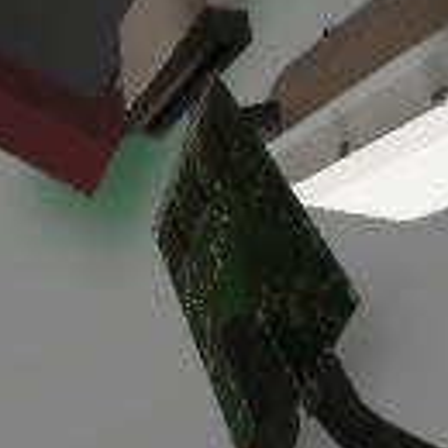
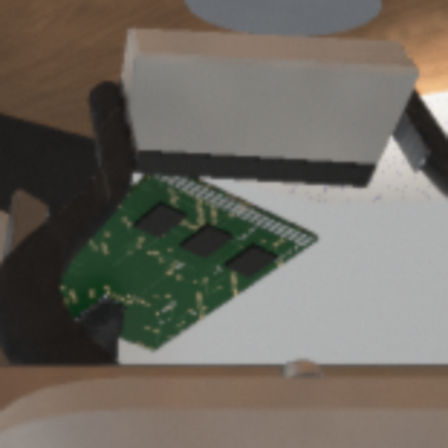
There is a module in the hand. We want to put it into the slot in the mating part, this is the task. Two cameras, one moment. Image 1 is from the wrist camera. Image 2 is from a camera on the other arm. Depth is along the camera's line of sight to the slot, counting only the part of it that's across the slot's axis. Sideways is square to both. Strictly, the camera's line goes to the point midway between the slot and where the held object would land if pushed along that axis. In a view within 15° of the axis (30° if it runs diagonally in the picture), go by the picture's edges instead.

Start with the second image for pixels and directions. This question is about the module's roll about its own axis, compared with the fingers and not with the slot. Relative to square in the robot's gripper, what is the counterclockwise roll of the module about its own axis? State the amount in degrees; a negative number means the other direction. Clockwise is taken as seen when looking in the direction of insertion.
-9.0

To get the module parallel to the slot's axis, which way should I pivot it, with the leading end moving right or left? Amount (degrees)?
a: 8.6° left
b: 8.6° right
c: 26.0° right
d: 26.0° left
d

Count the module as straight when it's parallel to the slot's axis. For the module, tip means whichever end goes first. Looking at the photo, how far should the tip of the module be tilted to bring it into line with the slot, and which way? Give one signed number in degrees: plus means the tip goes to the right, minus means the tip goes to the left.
-26.0°

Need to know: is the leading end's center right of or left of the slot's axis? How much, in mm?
right, 3.7 mm

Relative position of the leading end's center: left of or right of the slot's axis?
right
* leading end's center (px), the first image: (181,154)
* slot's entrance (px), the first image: (182,95)
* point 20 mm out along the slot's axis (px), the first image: (191,176)
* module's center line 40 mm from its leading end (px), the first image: (245,287)
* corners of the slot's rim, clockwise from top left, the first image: (219,44), (234,45), (152,135), (140,134)
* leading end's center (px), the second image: (242,200)
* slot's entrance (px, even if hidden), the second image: (235,162)
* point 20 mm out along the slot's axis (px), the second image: (219,217)
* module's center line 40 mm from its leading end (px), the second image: (137,281)
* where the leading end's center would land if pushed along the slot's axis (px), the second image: (254,164)
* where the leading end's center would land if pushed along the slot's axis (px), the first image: (175,102)

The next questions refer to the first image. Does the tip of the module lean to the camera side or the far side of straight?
It leans to the far side, by 27.9°.
